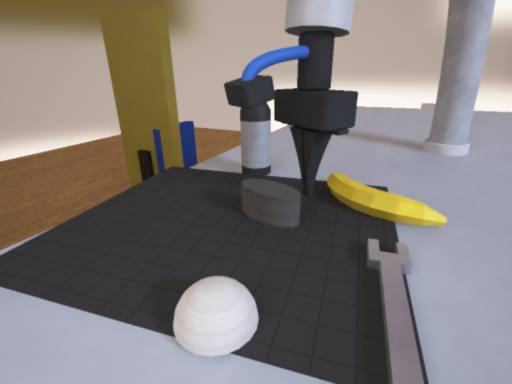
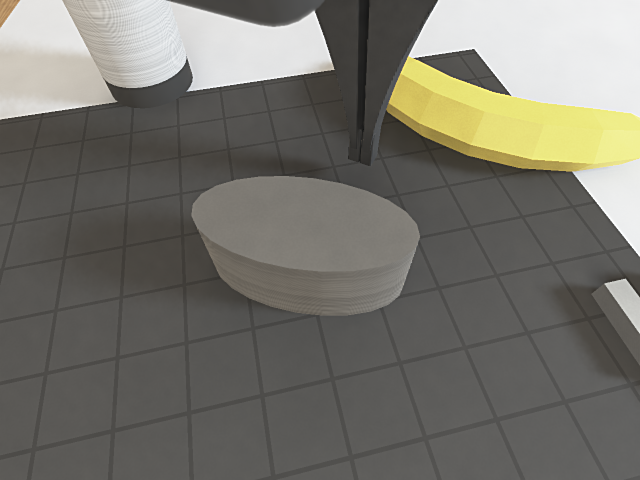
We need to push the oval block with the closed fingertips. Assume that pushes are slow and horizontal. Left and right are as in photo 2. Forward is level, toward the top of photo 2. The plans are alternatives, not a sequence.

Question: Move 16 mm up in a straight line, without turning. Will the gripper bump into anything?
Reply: No.

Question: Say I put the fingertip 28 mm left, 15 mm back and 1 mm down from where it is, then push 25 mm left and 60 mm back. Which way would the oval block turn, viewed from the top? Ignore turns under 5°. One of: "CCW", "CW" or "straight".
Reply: CCW

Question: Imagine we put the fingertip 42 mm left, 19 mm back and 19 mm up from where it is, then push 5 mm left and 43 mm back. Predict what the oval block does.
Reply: It slides, and turns counterclockwise by about 35° (seen from above).
